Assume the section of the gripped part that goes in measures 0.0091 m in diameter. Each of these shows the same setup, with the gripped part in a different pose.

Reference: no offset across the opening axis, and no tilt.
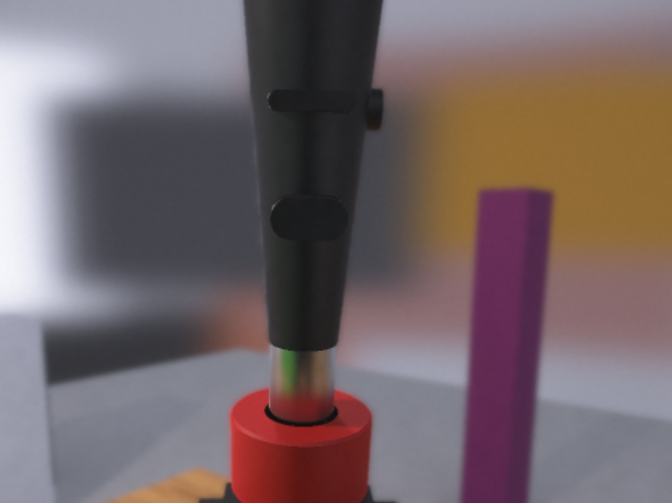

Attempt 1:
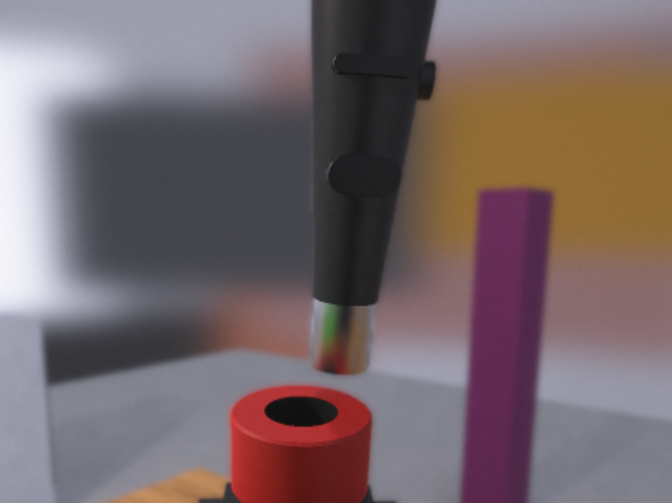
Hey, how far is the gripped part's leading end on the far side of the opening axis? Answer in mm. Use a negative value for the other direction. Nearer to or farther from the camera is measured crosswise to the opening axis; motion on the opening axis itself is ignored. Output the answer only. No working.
7
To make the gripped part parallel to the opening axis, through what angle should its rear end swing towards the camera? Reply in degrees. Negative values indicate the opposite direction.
0.9
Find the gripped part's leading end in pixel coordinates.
[338, 365]
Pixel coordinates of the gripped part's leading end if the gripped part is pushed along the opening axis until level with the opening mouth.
[337, 392]

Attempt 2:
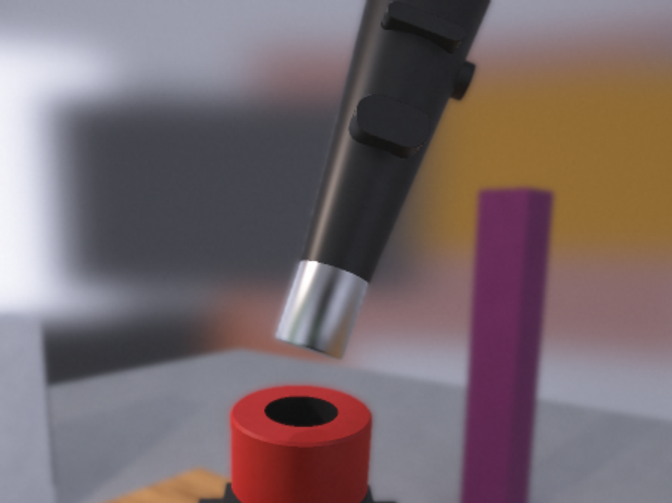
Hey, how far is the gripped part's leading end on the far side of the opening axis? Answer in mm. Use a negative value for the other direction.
-5
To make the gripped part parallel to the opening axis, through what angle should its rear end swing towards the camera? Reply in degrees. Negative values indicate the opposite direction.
21.3
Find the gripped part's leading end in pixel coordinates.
[308, 349]
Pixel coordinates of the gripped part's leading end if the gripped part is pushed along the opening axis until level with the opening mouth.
[305, 426]

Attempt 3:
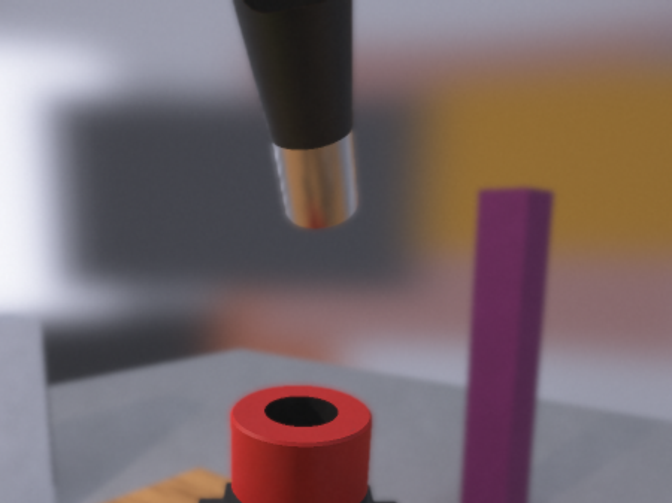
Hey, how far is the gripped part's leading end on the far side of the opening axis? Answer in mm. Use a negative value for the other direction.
-1
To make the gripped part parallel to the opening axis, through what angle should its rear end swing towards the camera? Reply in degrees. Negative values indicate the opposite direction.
-26.0
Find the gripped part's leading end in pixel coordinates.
[322, 208]
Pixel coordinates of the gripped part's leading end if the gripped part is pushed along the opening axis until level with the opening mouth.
[314, 414]

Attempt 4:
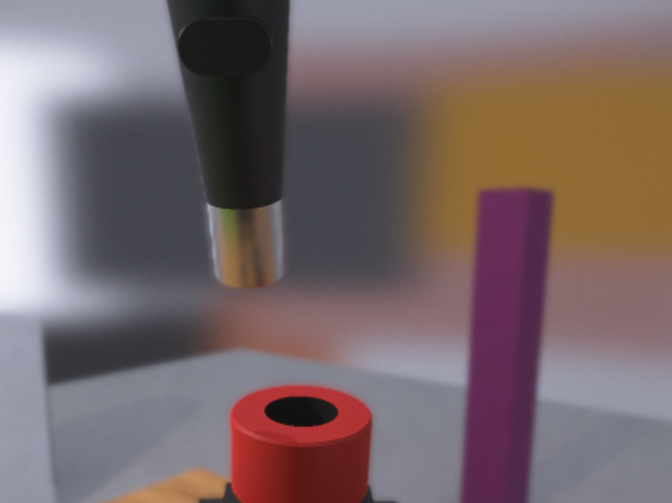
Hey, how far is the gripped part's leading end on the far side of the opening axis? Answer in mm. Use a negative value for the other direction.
0
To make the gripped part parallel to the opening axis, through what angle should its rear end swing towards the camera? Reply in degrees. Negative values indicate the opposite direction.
-13.1
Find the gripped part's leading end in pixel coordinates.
[250, 273]
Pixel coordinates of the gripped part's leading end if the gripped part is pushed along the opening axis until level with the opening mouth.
[250, 409]
